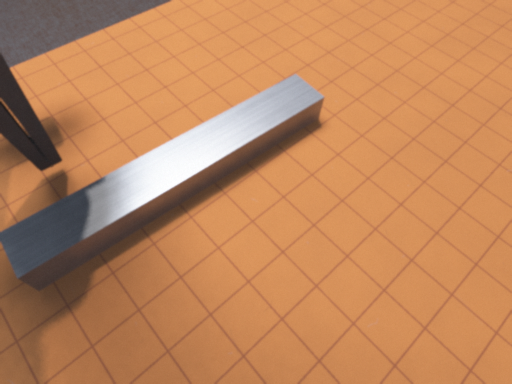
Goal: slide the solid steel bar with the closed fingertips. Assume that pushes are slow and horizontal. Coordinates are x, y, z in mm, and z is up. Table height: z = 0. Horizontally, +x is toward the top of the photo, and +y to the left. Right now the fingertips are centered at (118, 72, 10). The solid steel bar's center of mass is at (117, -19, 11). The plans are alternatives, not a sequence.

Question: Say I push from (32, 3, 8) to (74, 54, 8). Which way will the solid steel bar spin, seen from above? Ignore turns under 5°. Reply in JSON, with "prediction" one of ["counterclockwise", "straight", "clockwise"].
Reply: {"prediction": "clockwise"}

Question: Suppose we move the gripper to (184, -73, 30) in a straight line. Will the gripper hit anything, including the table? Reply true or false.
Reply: false

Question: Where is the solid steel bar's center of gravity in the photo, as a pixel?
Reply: (187, 165)

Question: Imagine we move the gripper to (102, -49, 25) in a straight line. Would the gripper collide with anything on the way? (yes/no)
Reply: yes

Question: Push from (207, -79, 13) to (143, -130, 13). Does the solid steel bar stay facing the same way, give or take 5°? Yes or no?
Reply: No

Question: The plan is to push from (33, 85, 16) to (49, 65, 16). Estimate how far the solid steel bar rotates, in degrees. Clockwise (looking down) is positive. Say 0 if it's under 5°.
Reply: 0

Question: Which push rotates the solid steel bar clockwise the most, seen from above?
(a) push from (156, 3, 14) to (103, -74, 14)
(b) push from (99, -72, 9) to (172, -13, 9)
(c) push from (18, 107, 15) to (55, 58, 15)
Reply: (a)

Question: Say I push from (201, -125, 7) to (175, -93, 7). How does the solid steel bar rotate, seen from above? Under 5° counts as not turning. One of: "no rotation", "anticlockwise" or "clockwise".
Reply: no rotation

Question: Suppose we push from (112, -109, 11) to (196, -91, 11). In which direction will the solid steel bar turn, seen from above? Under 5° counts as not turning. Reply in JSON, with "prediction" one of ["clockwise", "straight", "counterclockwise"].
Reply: {"prediction": "counterclockwise"}

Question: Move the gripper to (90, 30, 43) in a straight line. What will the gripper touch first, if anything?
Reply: Nothing

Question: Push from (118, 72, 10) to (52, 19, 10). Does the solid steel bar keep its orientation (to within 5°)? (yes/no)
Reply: no

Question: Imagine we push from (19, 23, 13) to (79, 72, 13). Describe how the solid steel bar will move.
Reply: It slides, and turns clockwise by about 20° (seen from above).

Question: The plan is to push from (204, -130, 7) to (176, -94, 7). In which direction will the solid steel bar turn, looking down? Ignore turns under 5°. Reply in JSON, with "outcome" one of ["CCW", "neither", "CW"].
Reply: {"outcome": "neither"}

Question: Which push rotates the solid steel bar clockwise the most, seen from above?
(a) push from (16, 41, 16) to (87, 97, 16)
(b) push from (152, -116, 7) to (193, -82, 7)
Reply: (a)
